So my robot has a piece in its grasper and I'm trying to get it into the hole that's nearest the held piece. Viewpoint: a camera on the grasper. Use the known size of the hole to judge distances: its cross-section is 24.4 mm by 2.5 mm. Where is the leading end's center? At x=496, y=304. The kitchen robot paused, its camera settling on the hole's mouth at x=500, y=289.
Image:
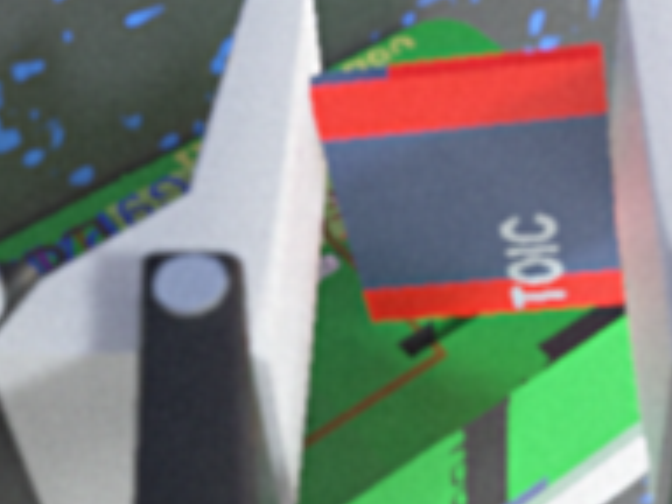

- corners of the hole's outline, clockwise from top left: x=395, y=343, x=583, y=224, x=599, y=238, x=411, y=359
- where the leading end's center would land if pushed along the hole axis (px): x=496, y=330
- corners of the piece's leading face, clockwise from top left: x=373, y=305, x=623, y=285, x=625, y=303, x=372, y=322
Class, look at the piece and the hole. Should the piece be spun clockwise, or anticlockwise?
anticlockwise
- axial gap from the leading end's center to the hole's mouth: 4 mm
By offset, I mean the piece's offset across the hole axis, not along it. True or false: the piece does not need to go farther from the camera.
False
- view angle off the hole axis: 39.3°
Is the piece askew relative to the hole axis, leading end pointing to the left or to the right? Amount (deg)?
right, 6.6°
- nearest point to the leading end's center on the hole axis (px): x=500, y=263
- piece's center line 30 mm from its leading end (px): x=453, y=83
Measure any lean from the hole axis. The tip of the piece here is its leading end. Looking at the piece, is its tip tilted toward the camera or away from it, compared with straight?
away
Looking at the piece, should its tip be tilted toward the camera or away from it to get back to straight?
toward
